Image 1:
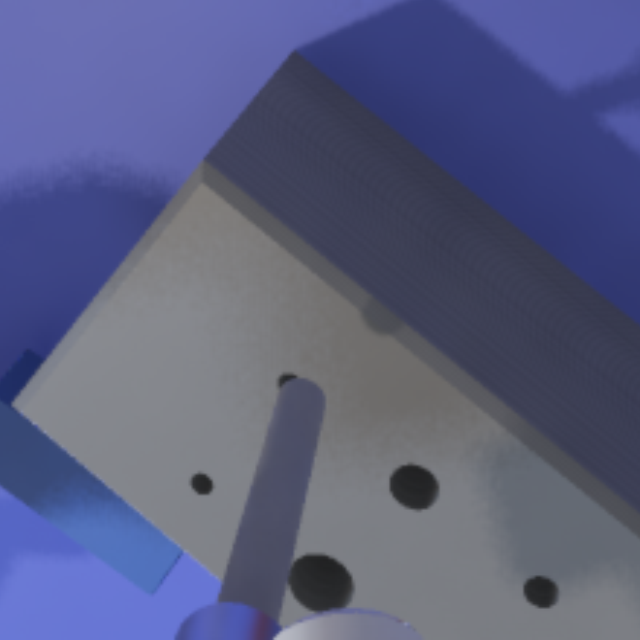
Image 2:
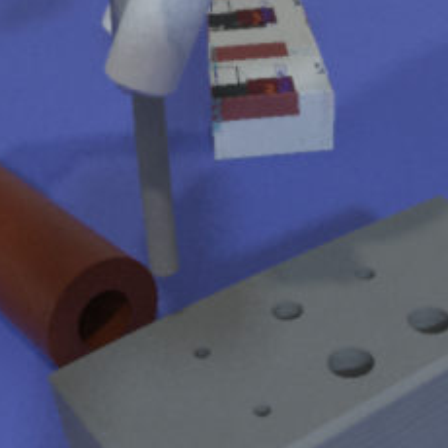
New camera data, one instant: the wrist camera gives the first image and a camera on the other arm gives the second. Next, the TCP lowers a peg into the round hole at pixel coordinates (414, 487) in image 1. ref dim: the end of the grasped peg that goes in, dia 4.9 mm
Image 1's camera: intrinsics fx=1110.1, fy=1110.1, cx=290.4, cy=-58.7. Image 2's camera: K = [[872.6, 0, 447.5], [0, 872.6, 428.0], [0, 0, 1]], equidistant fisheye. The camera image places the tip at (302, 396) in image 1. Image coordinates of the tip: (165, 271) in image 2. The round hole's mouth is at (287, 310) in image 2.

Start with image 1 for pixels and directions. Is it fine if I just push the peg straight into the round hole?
No. Swing the peg's tail end 4° left, pivoting on its tip. Move the peg 13.6 mm right and 14.9 mm to the far side. Then guide it straight in.

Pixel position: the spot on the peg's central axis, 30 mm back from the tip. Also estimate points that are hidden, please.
(243, 628)

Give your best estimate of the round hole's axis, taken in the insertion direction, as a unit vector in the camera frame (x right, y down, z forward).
[0.22, -0.17, 0.96]

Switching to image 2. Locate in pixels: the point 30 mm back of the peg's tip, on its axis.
(148, 99)

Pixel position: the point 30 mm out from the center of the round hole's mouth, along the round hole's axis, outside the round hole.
(280, 160)

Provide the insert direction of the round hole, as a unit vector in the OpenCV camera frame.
[-0.08, 0.70, 0.71]

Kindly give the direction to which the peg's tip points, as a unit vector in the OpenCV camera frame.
[-0.08, 0.75, 0.66]

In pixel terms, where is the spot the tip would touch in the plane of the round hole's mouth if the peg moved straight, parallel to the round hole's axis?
(174, 331)

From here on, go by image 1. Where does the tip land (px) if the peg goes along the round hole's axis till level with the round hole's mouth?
(327, 332)
